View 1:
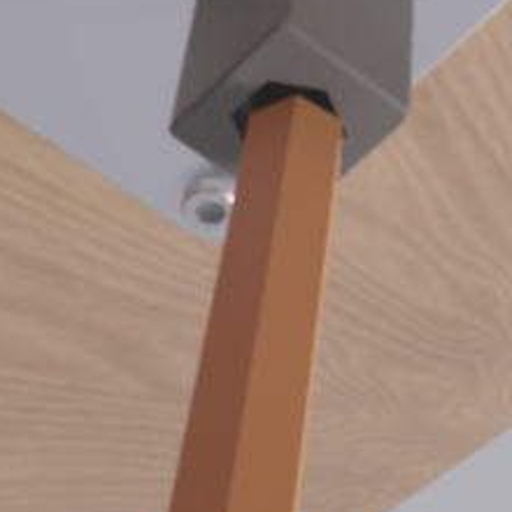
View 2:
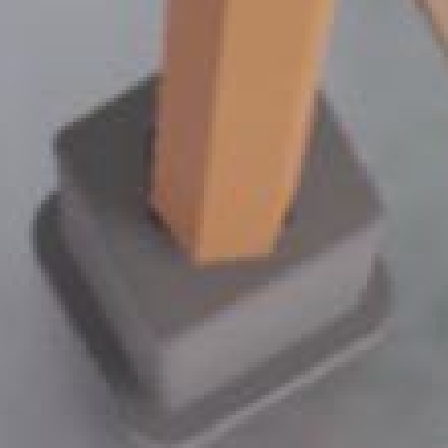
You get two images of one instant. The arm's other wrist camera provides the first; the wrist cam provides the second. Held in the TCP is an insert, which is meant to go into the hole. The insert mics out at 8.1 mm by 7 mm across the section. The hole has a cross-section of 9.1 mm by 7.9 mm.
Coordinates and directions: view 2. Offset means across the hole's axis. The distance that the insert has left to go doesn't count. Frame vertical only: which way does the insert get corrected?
Toward the top

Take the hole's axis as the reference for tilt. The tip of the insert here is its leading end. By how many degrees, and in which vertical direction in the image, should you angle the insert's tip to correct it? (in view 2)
6.1° up

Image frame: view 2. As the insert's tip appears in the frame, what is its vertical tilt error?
Tip tilted down

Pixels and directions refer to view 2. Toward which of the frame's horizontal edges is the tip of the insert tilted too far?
Toward the bottom edge

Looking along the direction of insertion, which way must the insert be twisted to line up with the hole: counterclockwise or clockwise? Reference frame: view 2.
counterclockwise

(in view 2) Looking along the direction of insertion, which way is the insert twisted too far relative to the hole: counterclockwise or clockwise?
clockwise

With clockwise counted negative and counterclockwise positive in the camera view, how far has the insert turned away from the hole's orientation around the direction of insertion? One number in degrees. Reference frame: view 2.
-21.8°
